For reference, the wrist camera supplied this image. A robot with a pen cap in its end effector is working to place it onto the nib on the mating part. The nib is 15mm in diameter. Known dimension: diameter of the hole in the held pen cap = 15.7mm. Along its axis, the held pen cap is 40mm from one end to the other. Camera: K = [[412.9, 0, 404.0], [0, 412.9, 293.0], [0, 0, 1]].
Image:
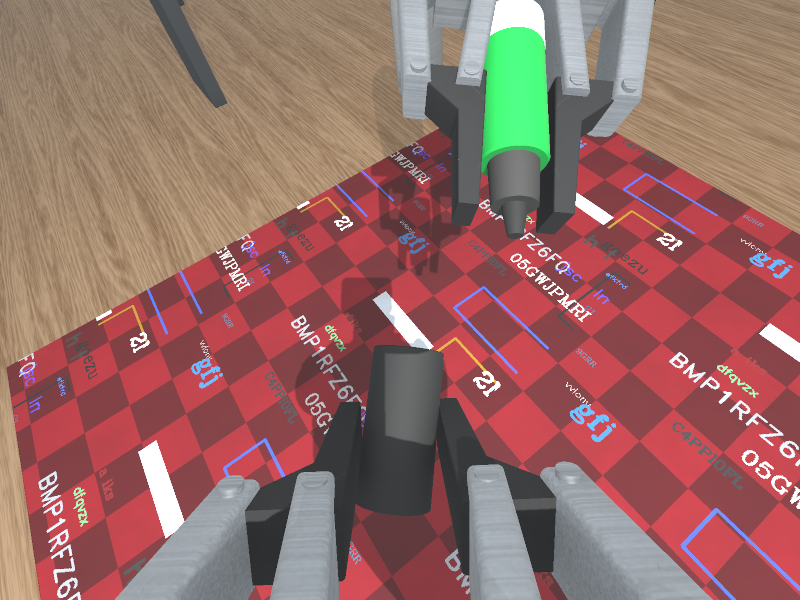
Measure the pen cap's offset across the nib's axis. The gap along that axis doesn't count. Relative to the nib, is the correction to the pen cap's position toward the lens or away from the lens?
Toward the lens
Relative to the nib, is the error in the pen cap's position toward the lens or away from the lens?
Away from the lens
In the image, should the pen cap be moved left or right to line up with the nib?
Right
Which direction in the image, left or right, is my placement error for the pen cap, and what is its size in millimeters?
Left, 29 mm
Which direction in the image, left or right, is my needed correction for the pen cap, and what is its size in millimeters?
Right, 29 mm
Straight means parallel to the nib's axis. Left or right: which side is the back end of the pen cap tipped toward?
Left
